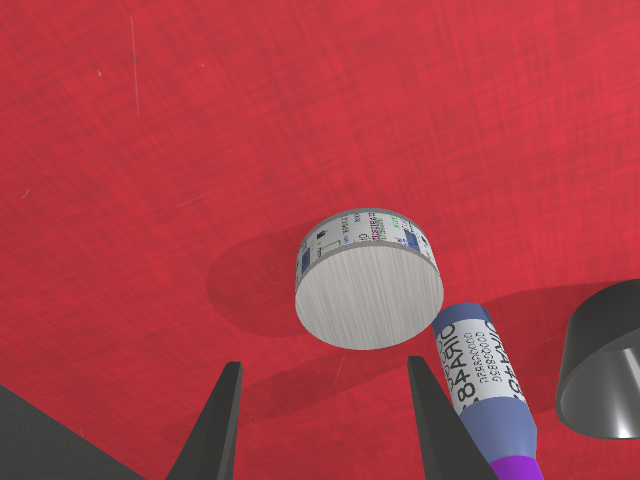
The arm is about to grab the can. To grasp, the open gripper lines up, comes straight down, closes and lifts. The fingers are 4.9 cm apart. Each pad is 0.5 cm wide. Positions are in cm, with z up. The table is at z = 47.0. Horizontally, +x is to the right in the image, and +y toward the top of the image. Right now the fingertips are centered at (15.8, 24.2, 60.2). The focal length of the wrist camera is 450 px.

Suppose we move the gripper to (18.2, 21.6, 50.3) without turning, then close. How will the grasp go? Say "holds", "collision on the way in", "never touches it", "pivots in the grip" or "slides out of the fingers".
never touches it

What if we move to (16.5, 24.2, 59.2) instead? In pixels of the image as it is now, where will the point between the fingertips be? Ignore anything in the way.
(347, 335)

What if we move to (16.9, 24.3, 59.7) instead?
(360, 346)
